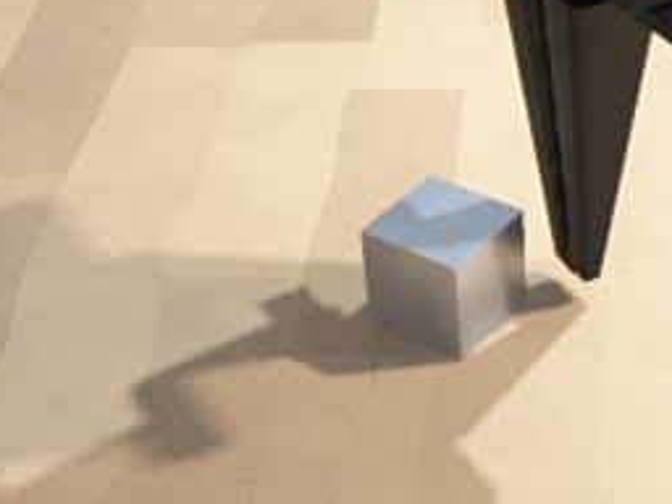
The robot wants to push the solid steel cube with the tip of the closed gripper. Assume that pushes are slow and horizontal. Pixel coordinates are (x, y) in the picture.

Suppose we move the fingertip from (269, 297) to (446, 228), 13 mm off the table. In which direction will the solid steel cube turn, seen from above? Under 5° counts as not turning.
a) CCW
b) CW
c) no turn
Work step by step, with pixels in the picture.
In the picture, it goes mostly right.
The center of mass is at (445, 266). Projected to the push's height, it's at (446, 278).
The push's line passes above the center of mass.
Pushing right, above the center of mass, turns it clockwise.
Answer: b
